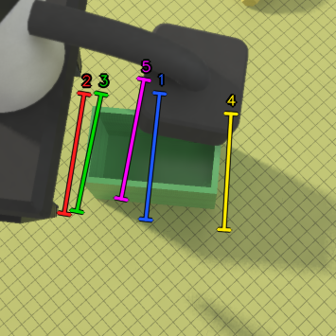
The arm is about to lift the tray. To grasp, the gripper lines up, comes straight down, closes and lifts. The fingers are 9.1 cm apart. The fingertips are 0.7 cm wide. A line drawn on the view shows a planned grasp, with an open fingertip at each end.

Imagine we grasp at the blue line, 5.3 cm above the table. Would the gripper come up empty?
No.
